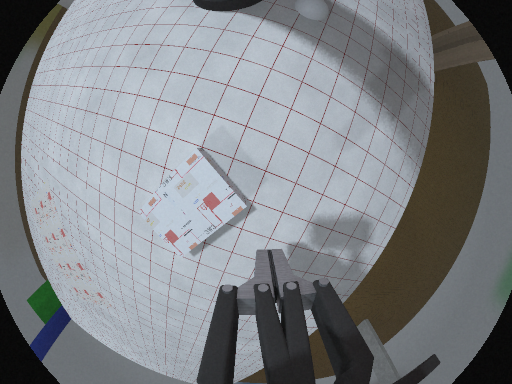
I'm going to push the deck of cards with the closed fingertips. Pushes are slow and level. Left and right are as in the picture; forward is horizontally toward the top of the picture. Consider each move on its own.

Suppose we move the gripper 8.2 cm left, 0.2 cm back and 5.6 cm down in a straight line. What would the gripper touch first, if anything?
The deck of cards

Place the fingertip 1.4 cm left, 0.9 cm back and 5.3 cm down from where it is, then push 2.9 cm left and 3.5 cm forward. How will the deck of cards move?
It slides, and turns counterclockwise by about 30° (seen from above).

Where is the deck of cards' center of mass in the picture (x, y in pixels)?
(188, 206)
